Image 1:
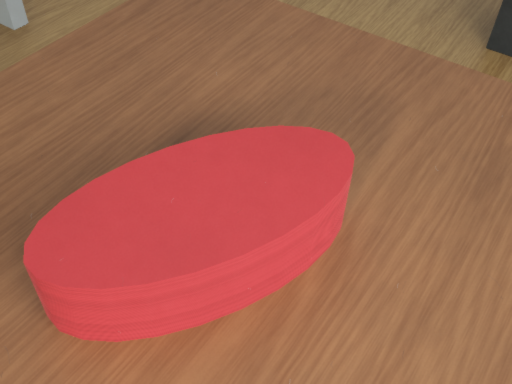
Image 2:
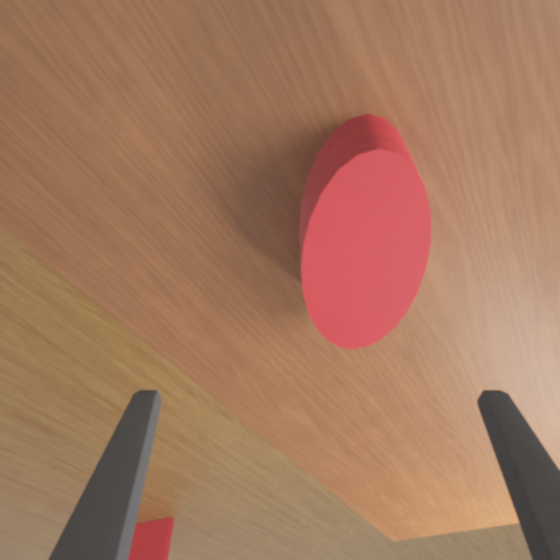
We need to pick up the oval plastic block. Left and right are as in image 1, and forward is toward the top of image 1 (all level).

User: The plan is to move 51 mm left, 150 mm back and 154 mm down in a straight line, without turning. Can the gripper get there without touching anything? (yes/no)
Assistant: no
